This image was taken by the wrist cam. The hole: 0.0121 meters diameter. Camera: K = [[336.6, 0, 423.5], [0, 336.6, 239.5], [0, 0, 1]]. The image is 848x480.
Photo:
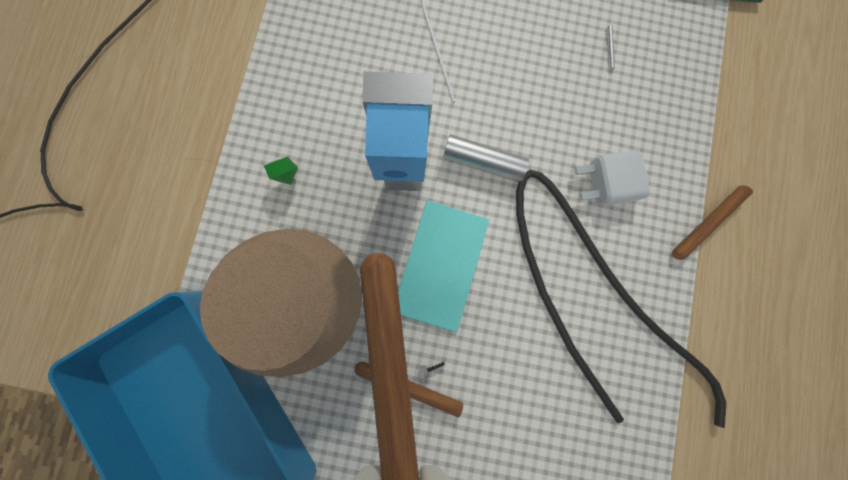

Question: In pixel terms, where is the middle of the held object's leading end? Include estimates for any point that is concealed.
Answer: (376, 253)
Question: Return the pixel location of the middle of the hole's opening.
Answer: (395, 174)
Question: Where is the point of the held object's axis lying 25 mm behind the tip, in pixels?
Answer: (384, 333)
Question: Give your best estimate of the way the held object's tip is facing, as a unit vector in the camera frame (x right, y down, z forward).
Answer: [-0.12, -0.99, 0.08]
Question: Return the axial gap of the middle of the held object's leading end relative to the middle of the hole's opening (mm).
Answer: 42.4 mm
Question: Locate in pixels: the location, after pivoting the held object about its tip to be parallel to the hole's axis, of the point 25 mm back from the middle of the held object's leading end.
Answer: (373, 334)
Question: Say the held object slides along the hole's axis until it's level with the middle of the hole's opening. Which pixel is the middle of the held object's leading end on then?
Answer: (380, 124)
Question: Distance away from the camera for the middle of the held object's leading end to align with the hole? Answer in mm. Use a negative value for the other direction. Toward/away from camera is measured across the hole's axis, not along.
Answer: 53.2
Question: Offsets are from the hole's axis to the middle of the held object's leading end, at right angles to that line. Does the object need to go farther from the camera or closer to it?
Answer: Farther from the camera, by 53.2 mm.
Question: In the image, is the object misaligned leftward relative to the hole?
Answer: Yes
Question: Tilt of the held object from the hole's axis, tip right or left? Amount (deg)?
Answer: Left, 8°
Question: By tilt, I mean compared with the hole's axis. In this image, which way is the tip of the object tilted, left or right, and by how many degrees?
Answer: Left, 8 degrees
